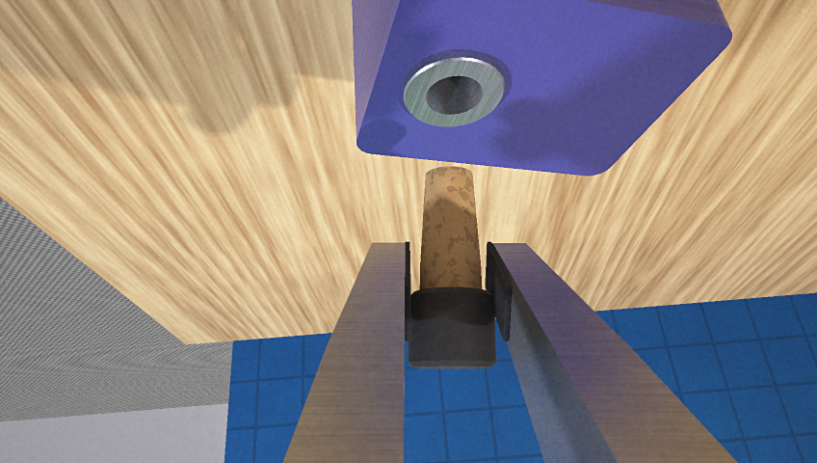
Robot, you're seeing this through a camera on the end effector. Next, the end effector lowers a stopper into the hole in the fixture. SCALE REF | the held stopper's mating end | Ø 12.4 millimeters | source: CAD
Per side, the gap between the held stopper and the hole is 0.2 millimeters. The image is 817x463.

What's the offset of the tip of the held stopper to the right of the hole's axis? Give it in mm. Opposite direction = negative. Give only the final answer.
-3
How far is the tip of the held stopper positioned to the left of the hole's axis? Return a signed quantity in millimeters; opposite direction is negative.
3
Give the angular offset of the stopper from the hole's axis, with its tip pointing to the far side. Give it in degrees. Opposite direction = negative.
-12.9
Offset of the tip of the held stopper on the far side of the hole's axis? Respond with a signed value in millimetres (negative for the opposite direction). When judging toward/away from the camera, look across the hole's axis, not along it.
2
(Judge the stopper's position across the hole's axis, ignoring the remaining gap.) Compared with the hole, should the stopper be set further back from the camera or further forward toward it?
Further forward
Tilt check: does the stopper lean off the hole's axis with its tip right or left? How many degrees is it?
right, 5.7°
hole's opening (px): (454, 96)
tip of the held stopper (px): (448, 174)
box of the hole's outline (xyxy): [425, 75, 482, 114]
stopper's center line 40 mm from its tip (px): (452, 366)
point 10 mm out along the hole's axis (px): (459, 131)
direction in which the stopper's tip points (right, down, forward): [0.00, -0.97, 0.25]
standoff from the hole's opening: 19 mm
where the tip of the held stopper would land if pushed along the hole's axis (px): (440, 103)
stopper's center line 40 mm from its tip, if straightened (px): (470, 358)
